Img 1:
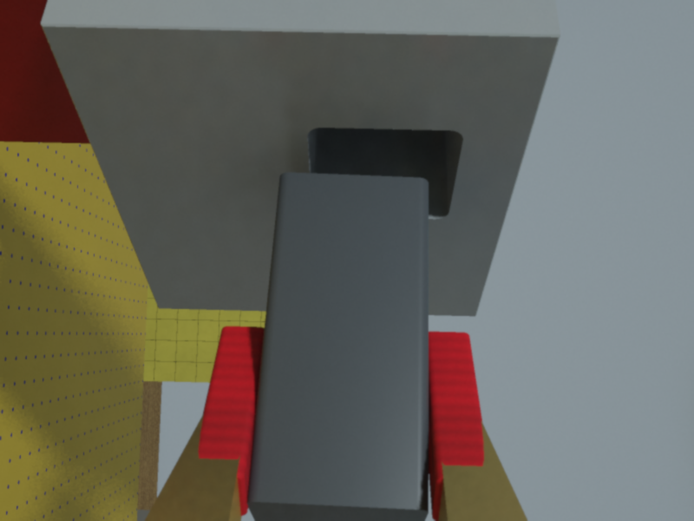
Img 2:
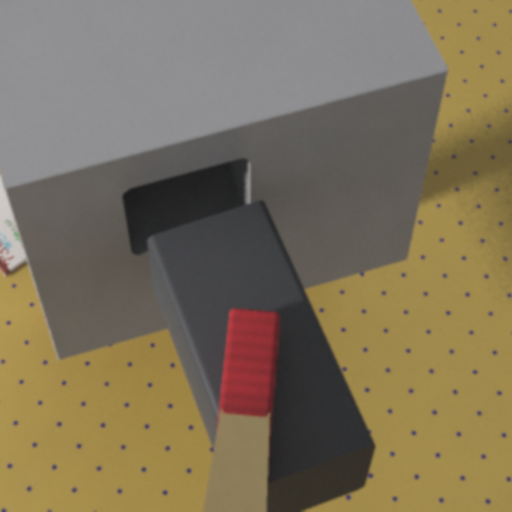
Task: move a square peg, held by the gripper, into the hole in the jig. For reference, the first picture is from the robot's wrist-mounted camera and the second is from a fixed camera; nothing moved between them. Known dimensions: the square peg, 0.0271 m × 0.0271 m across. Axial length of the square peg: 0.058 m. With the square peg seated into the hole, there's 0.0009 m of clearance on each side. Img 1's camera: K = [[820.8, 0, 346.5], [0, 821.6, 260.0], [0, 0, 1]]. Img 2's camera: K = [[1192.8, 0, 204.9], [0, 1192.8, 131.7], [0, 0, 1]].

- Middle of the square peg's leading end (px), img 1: (353, 214)
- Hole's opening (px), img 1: (382, 176)
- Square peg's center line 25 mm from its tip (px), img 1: (347, 332)
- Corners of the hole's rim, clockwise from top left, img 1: (306, 127), (464, 130), (447, 219), (312, 216)
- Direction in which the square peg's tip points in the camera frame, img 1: [0.05, -0.88, 0.47]
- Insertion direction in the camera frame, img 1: [0.03, -0.86, 0.52]
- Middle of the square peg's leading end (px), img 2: (207, 247)
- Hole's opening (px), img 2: (189, 208)
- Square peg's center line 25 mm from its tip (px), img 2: (247, 344)
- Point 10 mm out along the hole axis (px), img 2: (201, 245)
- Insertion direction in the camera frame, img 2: [-0.29, -0.78, 0.56]
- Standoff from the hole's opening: 7.9 mm
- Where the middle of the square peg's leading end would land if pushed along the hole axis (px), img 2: (197, 219)
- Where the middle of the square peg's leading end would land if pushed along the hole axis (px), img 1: (354, 181)

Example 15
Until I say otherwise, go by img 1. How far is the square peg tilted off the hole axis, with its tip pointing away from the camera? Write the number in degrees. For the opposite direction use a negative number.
-3.0

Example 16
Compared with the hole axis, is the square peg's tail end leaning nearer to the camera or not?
No

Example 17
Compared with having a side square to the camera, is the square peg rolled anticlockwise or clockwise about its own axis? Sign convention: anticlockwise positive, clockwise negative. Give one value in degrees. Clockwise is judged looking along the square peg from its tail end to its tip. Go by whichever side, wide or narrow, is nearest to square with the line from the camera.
+0.9

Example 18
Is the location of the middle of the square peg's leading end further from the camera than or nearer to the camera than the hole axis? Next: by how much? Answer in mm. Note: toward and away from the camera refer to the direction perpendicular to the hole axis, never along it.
Further, 1.7 mm

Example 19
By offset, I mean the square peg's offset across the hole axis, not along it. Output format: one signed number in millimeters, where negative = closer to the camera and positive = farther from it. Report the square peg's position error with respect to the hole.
1.7

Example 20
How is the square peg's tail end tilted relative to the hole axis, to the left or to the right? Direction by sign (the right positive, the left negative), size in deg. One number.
-1.2

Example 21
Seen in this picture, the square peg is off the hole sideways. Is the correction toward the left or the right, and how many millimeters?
Toward the right, 5.6 mm

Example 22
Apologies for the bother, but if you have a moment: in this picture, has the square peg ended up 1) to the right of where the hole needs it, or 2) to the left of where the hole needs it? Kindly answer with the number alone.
2
